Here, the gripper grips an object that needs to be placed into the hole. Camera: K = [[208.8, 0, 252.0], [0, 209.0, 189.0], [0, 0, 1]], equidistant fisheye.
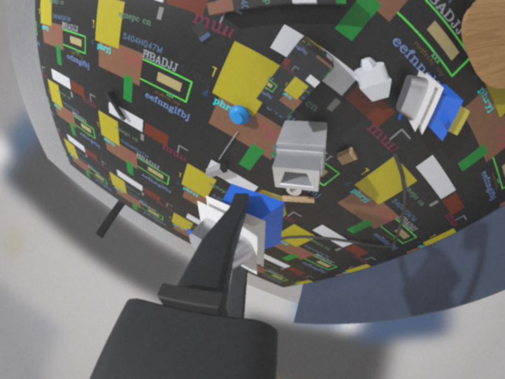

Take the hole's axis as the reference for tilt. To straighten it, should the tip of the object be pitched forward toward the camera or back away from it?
The tip should be pitched forward toward the camera.
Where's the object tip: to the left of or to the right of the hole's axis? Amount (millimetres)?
17.8 mm left
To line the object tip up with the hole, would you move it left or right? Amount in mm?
17.8 mm right
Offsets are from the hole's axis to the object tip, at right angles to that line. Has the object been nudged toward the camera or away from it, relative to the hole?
Away from it
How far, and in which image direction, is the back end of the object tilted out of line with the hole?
20° to the left
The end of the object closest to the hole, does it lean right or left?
It leans right.
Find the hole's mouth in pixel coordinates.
[295, 179]
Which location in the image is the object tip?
[271, 200]
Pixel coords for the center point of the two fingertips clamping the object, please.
[243, 222]
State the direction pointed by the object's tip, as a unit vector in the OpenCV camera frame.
[0.59, -0.40, 0.71]
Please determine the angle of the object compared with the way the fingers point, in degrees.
30
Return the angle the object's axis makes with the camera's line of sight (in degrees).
43
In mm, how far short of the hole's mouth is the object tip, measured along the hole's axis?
30.3 mm
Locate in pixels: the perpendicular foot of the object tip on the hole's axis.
[290, 201]
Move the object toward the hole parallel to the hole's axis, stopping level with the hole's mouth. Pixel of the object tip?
[278, 179]
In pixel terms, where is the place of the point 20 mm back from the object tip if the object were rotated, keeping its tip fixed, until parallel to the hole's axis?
[266, 216]
